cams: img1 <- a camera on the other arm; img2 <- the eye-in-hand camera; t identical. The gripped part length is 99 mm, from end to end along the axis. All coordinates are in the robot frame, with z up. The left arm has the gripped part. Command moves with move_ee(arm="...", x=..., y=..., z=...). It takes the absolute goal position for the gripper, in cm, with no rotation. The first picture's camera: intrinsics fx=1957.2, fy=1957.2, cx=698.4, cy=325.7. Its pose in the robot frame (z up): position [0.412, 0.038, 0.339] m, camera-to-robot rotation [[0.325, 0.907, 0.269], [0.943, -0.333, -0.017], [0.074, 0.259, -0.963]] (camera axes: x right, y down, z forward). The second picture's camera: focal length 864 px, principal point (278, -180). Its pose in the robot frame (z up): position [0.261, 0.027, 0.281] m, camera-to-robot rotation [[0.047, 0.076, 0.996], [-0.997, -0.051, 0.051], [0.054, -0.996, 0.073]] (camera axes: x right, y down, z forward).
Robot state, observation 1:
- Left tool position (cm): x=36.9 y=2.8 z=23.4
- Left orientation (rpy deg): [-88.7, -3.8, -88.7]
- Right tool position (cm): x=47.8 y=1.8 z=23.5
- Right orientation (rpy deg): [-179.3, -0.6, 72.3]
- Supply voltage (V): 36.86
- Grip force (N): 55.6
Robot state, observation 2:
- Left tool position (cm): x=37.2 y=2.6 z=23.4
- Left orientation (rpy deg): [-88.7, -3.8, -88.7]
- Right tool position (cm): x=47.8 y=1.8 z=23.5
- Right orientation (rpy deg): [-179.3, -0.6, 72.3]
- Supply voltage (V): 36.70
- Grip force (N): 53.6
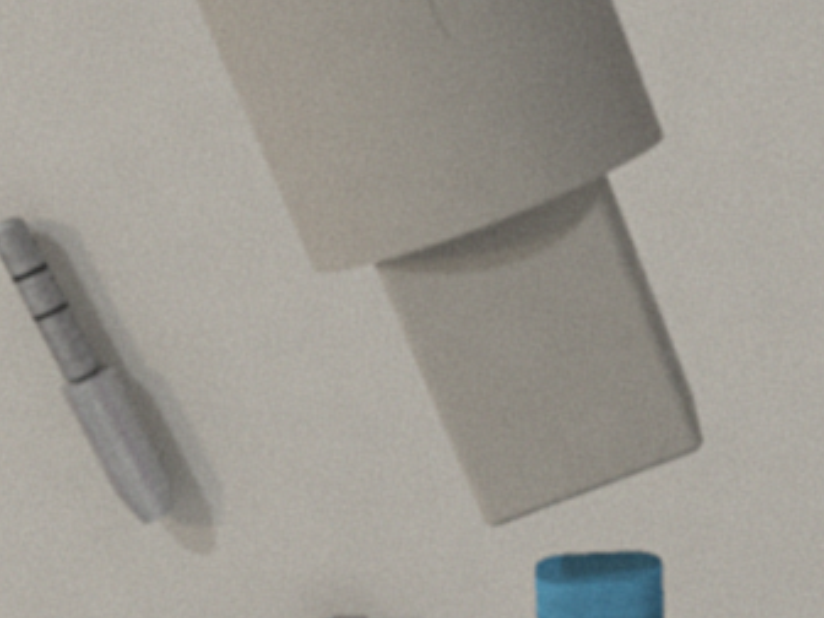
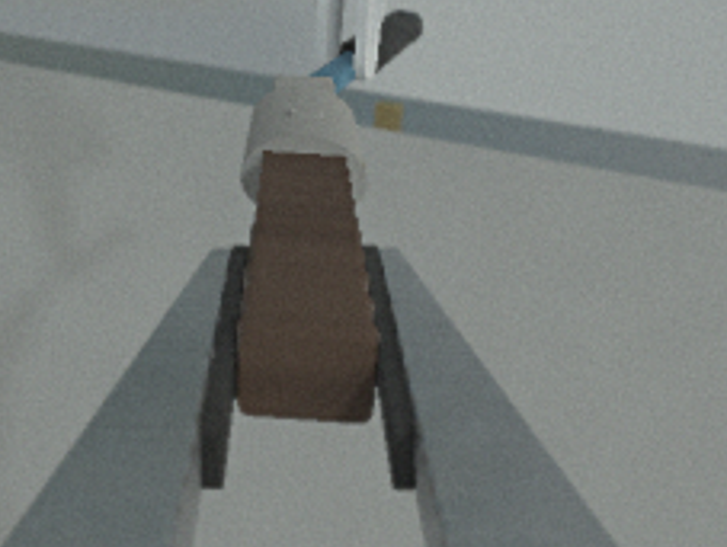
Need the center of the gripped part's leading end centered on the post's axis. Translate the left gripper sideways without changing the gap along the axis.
move_ee(arm="left", x=37.2, y=2.6, z=23.4)
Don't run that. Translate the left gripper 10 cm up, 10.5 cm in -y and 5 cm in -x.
move_ee(arm="left", x=32.2, y=-7.9, z=33.4)
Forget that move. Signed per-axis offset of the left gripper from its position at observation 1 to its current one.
x=0.3 y=-0.2 z=0.0
